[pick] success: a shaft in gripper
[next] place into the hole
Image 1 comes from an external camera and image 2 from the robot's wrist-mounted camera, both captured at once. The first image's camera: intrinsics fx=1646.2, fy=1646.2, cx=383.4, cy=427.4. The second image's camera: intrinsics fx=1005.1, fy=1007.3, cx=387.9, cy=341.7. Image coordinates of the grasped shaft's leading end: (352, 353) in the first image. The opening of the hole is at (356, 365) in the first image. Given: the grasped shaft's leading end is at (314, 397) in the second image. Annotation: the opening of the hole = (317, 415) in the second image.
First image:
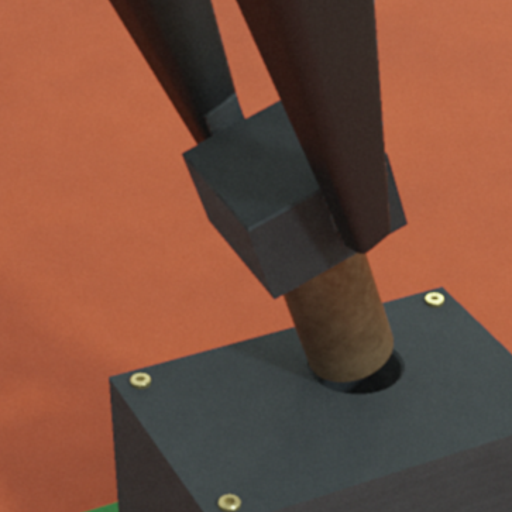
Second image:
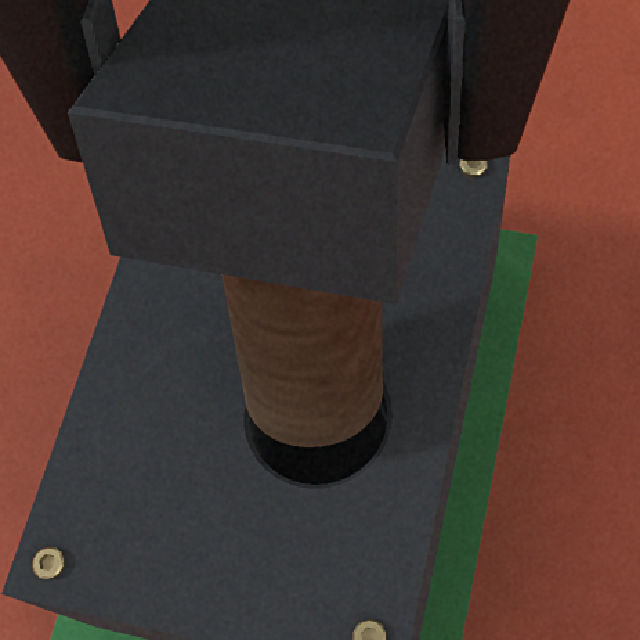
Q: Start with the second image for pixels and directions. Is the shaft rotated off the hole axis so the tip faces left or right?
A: Left
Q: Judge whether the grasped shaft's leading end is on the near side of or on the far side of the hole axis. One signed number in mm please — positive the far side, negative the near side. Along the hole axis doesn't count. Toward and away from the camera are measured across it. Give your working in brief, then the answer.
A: The second image: tip at (314, 397), hole at (317, 415)
The first image: tip at (352, 353), hole at (356, 365)
Let g be the gap along the axis, d the offset away from the second image's camera, and s the offset to the right in the second image
s ≈ 0.4 mm
In the second image it looks 2.7 mm out along the axis: 0.32 g + 0.95 d = 2.7
In the first image it looks 2.6 mm out along the axis: 0.81 g - 0.51 d + 0.28 s = 2.6
Solving: g = 4.0 mm, d = 1.5 mm
=> 1.5
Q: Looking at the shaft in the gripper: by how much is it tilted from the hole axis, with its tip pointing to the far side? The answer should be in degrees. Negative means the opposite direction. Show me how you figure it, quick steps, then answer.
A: If it were straight, the shaft would be seen about 20° from end-on
It's seen about 38° from end-on
Its upper end leans 38 - 20 = 18° to the far side, so its tip points to the near side
=> -18
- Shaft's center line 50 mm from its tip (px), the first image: (294, 189)
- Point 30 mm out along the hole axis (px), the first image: (360, 253)
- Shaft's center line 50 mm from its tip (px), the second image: (287, 116)
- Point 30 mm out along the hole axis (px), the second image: (292, 340)
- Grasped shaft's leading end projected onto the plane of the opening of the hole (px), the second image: (317, 405)
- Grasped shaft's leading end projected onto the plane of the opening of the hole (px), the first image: (351, 367)
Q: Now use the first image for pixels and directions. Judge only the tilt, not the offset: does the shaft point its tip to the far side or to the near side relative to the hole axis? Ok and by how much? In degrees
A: Far side, 12 degrees
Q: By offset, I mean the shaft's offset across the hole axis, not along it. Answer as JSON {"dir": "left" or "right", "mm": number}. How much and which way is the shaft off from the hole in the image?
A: {"dir": "left", "mm": 1.1}
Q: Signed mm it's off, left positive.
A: 1.1 mm
